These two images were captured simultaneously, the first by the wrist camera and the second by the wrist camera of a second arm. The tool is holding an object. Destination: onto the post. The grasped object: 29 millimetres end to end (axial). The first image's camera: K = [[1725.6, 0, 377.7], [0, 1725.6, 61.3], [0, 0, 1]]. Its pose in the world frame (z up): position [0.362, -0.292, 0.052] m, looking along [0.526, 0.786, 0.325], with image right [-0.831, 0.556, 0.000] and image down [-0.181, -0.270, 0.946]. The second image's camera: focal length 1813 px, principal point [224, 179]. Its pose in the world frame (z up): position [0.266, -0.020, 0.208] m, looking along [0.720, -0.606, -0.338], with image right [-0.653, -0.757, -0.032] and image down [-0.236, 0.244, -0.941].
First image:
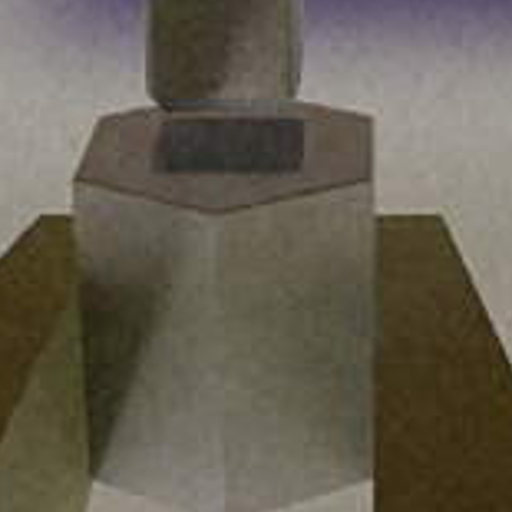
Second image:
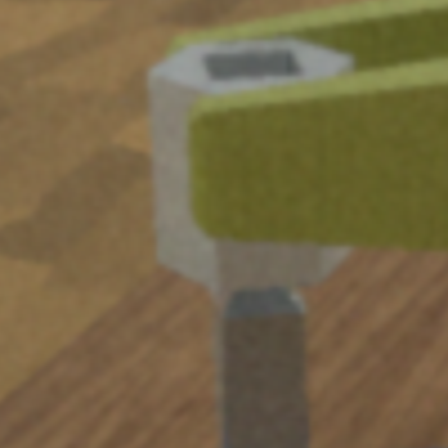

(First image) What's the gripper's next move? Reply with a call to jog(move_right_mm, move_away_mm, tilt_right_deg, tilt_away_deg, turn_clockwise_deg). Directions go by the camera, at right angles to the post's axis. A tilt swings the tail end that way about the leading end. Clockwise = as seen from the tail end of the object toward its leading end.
jog(0.0, 0.0, 0, 0, 0)
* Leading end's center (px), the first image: [229, 144]
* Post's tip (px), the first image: [228, 94]
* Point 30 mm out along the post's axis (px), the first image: [237, 398]
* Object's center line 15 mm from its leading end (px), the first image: [234, 298]
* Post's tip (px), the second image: [257, 285]
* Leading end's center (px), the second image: [256, 256]
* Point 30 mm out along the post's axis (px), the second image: [252, 90]
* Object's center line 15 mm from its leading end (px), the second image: [254, 159]
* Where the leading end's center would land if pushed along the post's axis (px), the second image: [257, 285]
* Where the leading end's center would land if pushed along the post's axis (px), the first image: [228, 94]
